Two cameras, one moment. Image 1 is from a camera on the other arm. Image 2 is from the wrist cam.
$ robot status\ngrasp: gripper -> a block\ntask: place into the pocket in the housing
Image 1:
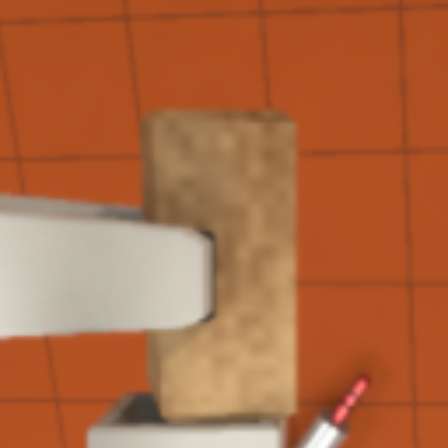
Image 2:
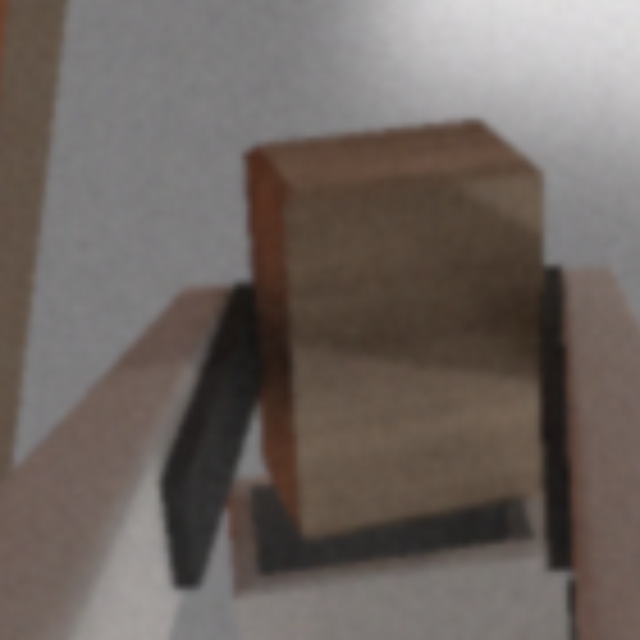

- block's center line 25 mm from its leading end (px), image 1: (213, 130)
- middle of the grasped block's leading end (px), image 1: (217, 404)
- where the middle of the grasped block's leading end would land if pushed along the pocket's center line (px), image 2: (402, 493)
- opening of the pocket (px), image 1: (194, 407)
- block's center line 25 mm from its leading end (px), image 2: (391, 174)
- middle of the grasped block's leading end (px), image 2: (401, 487)
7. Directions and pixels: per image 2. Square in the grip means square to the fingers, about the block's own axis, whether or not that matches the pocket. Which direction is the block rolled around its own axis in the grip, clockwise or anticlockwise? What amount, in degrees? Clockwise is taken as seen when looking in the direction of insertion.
anticlockwise, 21°
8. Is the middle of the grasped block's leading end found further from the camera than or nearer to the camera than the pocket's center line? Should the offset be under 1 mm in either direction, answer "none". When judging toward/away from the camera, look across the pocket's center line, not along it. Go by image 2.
further
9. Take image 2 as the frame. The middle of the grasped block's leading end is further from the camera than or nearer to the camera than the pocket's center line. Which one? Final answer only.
further
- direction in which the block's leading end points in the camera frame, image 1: [-0.01, 0.96, 0.29]
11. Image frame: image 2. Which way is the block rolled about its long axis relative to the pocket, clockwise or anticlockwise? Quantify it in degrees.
anticlockwise, 10°
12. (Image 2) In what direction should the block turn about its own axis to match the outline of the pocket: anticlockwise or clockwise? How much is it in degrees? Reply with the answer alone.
clockwise, 10°
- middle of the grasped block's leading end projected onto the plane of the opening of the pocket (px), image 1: (217, 409)
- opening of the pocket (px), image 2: (387, 511)
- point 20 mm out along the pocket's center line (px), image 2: (366, 264)
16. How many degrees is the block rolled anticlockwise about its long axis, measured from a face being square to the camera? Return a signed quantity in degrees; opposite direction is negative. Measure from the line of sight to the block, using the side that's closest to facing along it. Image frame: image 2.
16
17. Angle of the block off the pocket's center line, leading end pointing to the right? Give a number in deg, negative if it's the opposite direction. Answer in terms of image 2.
-3
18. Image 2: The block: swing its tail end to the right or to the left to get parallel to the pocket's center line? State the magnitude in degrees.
left, 3°
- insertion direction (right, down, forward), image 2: [0.04, 0.92, 0.38]
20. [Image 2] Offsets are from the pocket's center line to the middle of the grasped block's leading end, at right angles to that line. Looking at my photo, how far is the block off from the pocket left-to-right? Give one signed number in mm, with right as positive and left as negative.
+1 mm
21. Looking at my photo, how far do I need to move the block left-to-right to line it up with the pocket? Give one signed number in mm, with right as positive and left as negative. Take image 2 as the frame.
-1 mm
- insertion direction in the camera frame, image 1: [0.01, 0.97, 0.24]
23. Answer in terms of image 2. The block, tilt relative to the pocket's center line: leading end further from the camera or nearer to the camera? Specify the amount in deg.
nearer, 1°
